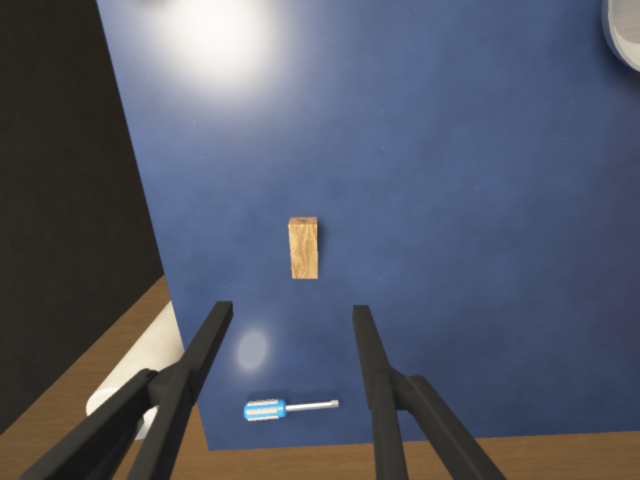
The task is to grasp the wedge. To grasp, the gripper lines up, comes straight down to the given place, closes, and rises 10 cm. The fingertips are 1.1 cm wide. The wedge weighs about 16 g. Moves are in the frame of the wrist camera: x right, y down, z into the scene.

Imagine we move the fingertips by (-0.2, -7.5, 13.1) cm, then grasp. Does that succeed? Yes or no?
No
